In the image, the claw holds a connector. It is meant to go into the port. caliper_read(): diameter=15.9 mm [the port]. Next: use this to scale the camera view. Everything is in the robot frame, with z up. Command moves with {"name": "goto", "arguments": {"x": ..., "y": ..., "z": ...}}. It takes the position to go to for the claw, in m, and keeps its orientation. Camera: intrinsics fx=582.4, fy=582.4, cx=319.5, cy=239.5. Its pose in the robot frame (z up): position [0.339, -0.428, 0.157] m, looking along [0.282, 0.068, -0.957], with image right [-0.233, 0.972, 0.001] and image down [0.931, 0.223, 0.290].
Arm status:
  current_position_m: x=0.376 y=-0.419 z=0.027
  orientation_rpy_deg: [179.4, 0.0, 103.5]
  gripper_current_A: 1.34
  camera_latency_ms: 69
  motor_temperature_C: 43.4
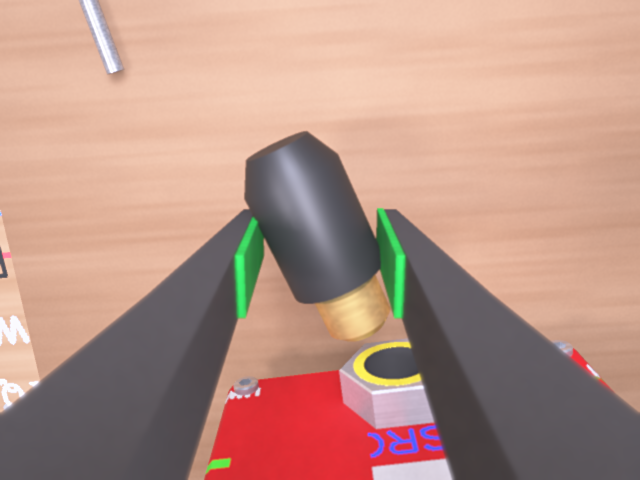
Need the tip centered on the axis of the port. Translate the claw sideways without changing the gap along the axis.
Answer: {"name": "goto", "arguments": {"x": 0.374, "y": -0.413, "z": 0.024}}
